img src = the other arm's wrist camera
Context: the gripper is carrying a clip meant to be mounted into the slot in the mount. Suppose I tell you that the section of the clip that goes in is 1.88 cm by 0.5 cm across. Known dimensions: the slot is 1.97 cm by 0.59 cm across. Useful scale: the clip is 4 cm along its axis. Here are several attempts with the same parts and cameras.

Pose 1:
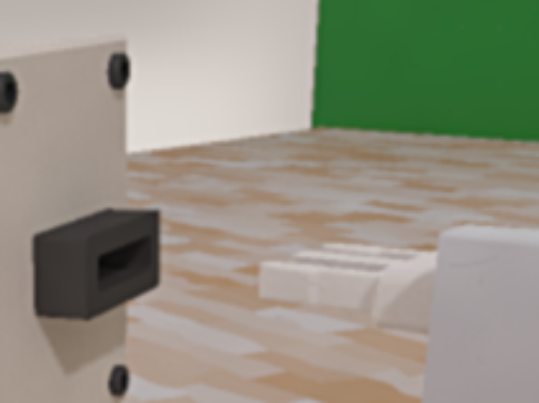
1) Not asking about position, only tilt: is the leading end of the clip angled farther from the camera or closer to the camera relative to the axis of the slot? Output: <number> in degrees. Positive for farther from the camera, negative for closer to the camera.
14

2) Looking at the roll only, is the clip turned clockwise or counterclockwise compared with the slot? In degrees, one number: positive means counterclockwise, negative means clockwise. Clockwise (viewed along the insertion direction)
0

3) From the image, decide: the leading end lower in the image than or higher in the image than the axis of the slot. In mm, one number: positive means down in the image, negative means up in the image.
0.0

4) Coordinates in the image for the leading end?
(294, 270)

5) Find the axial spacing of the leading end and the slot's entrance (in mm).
29.9

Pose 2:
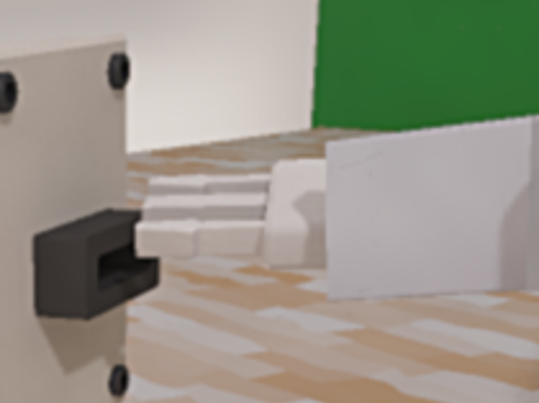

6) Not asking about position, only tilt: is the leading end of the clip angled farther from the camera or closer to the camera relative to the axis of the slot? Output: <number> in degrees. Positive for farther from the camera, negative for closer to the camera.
-18

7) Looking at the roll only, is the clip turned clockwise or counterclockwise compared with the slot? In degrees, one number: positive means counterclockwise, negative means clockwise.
18

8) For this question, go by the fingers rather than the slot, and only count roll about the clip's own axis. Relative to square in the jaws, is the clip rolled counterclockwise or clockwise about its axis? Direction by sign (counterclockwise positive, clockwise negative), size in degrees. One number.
24

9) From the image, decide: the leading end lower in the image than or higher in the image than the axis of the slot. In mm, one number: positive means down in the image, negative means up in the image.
-7.3

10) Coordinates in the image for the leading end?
(143, 216)

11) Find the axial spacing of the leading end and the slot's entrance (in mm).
3.2

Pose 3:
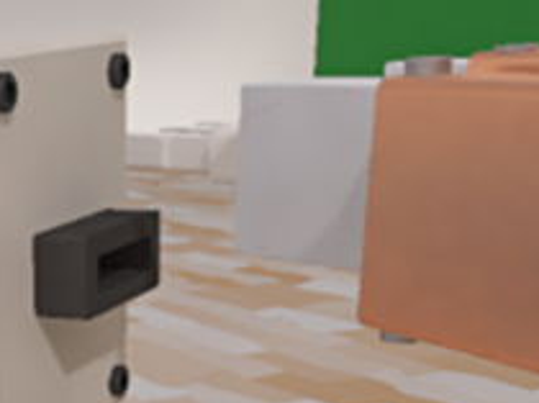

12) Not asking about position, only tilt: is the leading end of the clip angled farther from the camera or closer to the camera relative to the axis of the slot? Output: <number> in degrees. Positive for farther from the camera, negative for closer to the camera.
20

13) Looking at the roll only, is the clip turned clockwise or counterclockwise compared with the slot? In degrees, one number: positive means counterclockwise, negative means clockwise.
0

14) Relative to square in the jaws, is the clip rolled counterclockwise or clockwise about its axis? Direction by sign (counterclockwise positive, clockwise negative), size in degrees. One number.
0

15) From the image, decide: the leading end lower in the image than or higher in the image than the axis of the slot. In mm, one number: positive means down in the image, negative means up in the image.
-18.5

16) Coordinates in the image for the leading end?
(165, 143)

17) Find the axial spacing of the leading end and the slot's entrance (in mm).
4.1

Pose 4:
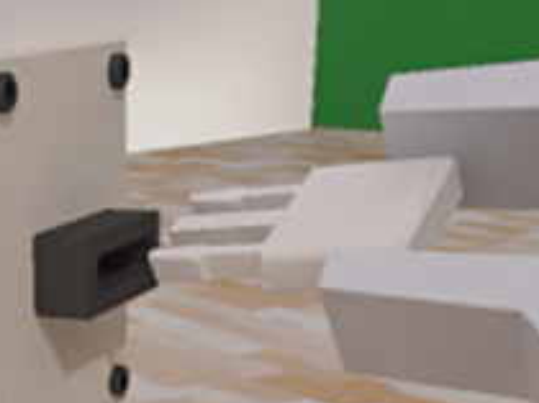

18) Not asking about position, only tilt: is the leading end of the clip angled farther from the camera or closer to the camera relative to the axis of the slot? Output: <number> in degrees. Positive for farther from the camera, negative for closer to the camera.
6

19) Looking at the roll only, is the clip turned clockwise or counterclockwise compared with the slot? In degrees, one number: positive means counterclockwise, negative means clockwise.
25

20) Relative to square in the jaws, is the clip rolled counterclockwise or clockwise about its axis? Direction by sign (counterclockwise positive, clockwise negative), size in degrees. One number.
-18

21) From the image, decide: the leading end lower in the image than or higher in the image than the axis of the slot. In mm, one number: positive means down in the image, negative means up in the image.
-4.3

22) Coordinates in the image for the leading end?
(175, 237)

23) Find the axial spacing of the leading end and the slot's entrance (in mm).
6.9

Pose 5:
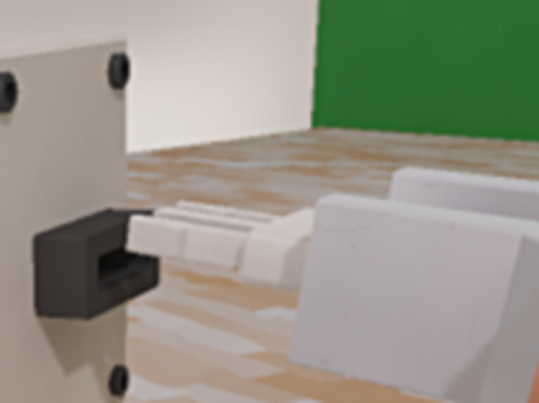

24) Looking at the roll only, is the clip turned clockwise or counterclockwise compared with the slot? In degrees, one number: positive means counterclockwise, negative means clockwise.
-1

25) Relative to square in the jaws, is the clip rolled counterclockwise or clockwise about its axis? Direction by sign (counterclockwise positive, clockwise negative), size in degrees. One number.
0

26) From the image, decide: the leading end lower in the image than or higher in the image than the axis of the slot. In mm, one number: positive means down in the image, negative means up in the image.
-5.9

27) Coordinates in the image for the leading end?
(155, 225)

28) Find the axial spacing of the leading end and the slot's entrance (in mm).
7.0

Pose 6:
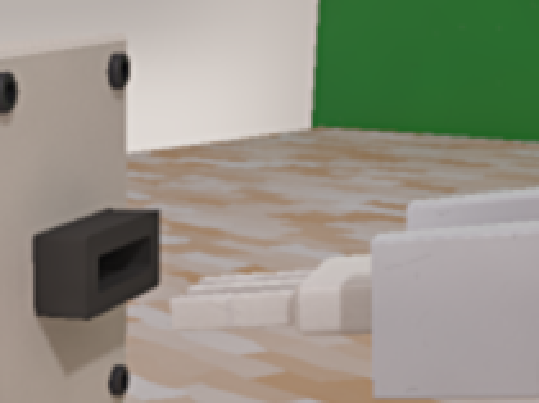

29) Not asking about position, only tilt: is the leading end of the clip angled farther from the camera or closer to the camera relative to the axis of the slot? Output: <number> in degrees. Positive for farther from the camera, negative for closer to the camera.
-6

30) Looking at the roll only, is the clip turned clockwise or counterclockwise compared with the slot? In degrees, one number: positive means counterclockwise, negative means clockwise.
0

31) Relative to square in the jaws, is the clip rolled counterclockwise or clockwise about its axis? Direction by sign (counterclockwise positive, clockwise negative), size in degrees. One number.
0

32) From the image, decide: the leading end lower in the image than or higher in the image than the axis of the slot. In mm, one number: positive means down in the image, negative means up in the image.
5.9

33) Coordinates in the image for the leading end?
(187, 304)

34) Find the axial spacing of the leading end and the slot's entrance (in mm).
11.0
